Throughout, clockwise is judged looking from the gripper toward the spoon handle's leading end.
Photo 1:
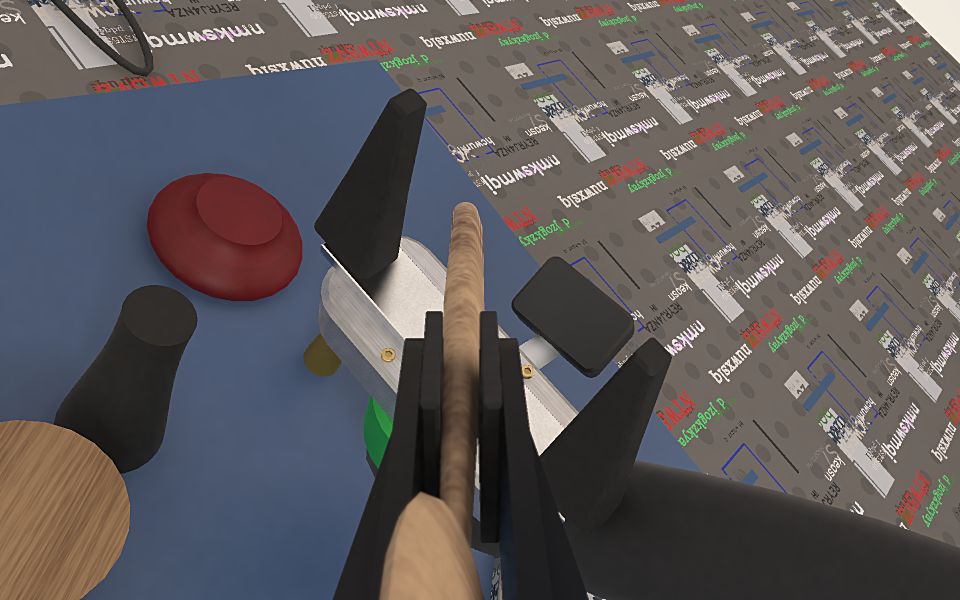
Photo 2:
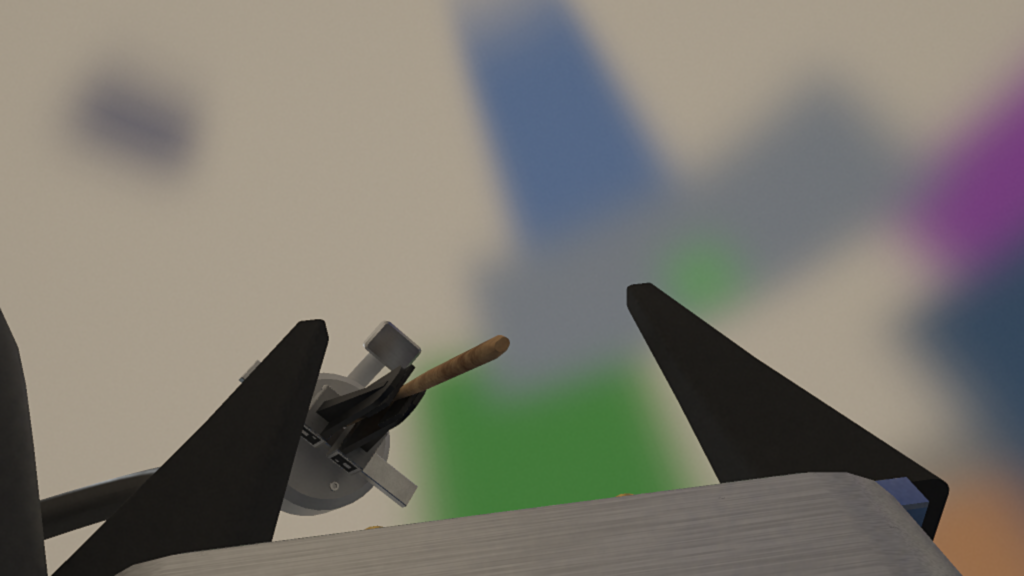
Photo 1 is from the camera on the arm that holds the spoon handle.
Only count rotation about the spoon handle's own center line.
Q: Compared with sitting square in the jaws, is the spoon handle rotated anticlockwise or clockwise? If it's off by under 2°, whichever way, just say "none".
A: Anticlockwise
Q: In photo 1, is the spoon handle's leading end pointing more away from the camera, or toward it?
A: Away
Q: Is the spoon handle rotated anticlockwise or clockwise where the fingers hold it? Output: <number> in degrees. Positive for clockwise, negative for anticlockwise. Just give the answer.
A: -16
